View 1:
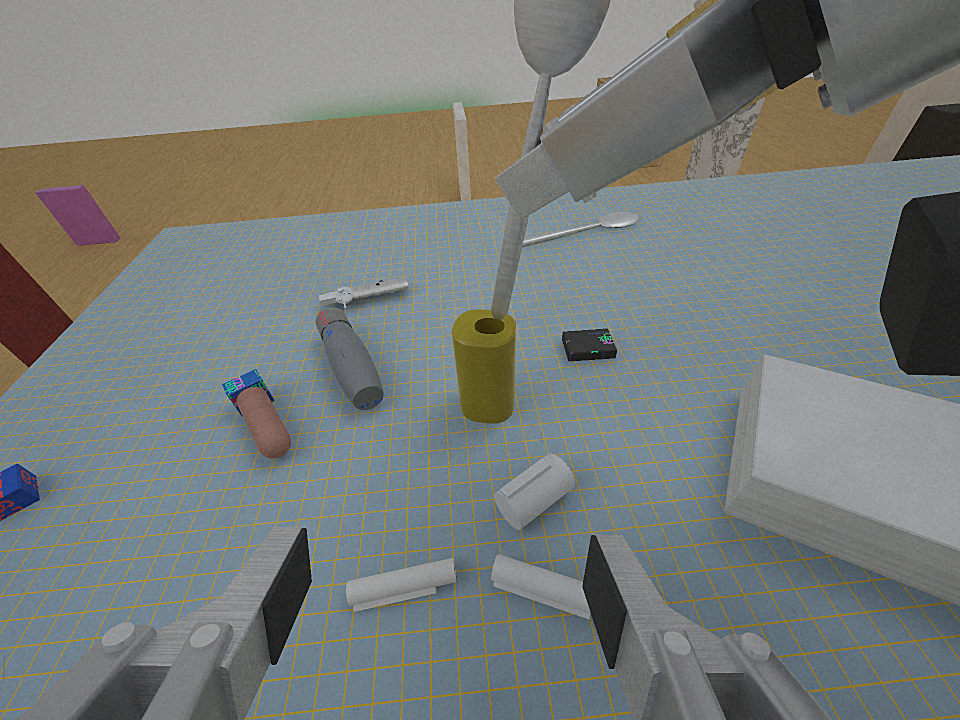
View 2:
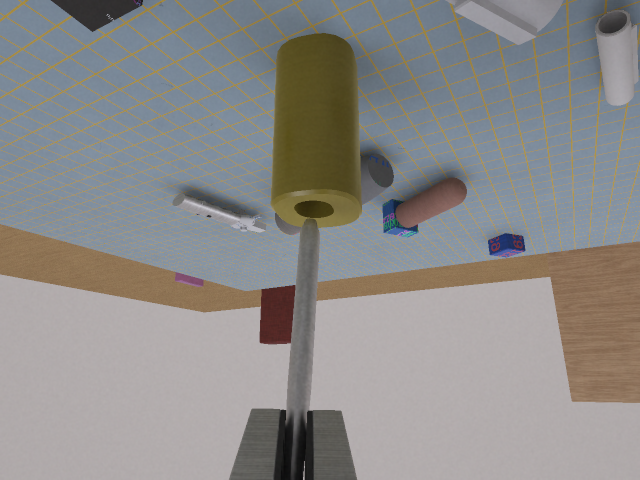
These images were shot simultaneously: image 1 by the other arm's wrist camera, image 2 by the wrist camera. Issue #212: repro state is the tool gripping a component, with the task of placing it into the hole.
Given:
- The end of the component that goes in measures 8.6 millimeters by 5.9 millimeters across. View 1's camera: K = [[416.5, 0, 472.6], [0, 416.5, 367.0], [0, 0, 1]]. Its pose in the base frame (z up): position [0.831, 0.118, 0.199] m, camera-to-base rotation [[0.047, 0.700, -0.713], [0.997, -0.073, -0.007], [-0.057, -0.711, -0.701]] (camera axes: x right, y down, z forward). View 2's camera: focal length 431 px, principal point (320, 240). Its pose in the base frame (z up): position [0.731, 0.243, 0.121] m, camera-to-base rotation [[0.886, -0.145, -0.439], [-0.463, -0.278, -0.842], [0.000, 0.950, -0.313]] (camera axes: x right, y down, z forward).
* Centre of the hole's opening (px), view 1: (489, 325)
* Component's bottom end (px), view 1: (497, 317)
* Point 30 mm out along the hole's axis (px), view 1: (487, 274)
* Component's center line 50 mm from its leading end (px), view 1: (517, 220)
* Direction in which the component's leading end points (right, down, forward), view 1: [-0.11, 0.69, 0.71]
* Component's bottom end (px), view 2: (311, 222)
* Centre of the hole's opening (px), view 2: (314, 209)
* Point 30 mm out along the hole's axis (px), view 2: (313, 299)
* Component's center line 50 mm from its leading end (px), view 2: (299, 385)
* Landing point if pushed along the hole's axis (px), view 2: (311, 204)
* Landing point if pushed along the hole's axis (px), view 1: (498, 326)

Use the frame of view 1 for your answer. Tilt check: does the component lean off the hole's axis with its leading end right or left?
Left

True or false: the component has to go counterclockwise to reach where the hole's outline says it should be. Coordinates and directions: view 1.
True.

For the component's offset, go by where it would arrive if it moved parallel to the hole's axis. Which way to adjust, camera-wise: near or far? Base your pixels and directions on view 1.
Far.

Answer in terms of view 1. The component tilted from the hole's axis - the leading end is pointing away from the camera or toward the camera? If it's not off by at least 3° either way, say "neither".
neither

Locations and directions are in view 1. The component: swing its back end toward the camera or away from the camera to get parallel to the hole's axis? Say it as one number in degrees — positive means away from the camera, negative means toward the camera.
1

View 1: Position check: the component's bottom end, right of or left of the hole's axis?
Right

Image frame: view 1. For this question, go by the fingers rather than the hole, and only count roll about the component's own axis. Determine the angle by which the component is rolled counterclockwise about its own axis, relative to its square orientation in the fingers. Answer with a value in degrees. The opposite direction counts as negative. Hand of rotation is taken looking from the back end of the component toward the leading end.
11
